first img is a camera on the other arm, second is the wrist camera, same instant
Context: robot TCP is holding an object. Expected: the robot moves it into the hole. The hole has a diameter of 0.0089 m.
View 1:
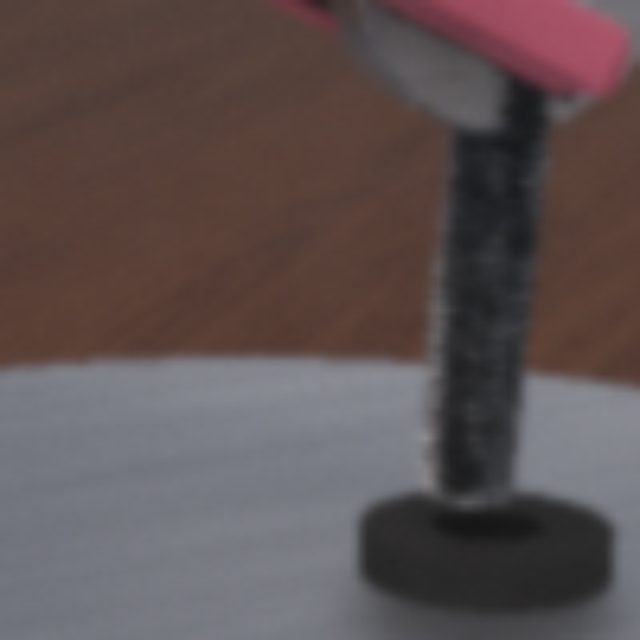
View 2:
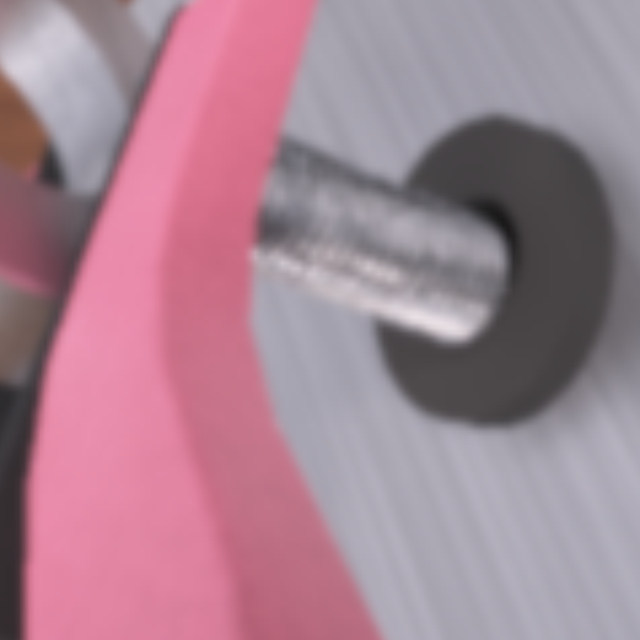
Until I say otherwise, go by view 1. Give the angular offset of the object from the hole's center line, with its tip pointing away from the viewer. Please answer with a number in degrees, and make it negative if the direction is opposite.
+6
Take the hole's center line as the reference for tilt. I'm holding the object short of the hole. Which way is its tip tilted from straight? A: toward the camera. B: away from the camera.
B
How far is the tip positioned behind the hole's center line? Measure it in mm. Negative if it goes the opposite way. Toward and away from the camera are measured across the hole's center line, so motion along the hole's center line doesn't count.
-3
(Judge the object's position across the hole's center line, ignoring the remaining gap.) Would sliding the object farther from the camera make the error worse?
No
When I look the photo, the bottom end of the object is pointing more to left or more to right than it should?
left
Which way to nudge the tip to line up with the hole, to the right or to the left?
Right
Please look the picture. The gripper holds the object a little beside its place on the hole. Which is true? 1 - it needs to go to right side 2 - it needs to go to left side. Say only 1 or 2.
1
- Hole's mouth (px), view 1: (487, 525)
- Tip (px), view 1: (464, 487)
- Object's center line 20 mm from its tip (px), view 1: (488, 243)
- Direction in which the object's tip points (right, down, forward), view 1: [-0.07, 0.92, 0.38]
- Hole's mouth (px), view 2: (472, 262)
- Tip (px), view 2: (463, 279)
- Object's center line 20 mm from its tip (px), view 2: (280, 208)
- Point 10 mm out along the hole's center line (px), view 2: (377, 238)
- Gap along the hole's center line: 4 mm
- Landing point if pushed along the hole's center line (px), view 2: (499, 288)
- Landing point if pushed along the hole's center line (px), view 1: (462, 534)
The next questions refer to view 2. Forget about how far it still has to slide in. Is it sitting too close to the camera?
Yes
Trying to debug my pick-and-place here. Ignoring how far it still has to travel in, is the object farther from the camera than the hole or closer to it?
Closer
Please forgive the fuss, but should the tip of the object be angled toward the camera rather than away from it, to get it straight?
Yes
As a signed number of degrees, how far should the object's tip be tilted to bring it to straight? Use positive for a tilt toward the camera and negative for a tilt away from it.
+6°
